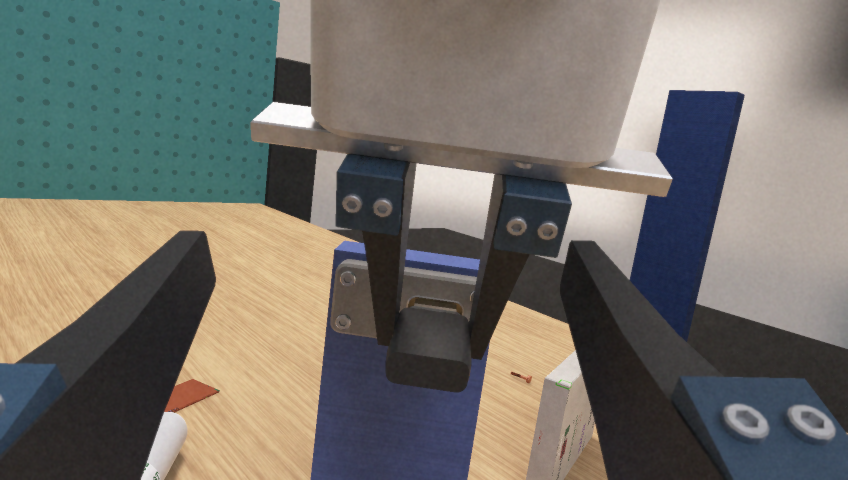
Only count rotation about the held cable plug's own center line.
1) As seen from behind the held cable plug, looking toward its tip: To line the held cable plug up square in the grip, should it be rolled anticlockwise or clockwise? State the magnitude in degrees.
0°
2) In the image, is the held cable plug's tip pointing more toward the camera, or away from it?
Away
